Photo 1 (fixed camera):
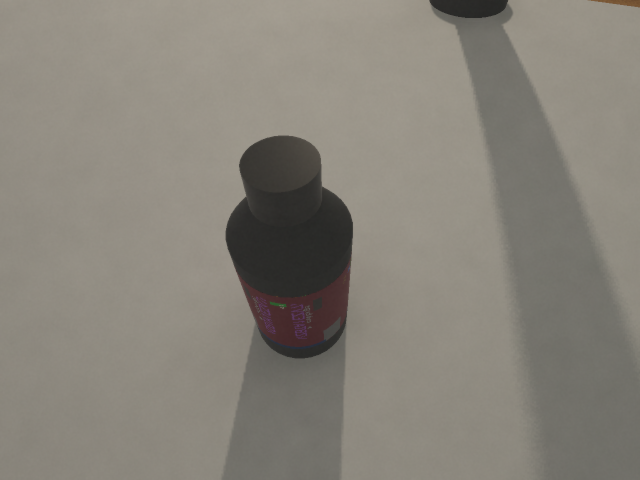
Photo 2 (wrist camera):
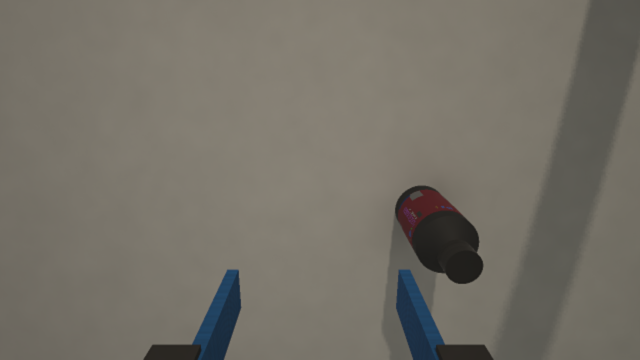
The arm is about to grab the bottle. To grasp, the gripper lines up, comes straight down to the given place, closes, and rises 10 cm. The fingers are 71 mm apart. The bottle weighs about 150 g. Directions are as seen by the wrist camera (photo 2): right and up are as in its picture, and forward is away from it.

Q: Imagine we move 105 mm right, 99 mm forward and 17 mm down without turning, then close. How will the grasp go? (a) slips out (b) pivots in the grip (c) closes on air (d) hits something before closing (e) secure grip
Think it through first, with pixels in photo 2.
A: Open fingertips: [413, 269] and [510, 269]
Their height above the table: 123 mm
Way in: clear.
Between the pads: nothing. They close 2 mm short of it.
Answer: c

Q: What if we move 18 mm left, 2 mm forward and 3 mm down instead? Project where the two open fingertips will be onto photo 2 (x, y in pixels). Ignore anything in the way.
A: [201, 291] and [356, 291]

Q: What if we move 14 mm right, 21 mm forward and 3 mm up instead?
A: [276, 268] and [414, 268]
